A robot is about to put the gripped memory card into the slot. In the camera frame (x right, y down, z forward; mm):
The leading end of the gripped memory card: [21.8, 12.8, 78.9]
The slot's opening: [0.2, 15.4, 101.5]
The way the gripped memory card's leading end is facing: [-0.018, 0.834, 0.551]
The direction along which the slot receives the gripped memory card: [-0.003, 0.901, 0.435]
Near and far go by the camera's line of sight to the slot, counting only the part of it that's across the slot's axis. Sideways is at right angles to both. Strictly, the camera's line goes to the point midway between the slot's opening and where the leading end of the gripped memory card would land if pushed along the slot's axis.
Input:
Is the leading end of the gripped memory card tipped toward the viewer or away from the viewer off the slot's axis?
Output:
Away

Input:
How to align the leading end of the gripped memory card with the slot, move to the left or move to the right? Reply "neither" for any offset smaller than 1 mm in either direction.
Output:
Left

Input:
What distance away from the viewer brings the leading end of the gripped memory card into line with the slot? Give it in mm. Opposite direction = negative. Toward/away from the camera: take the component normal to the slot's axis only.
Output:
15.8
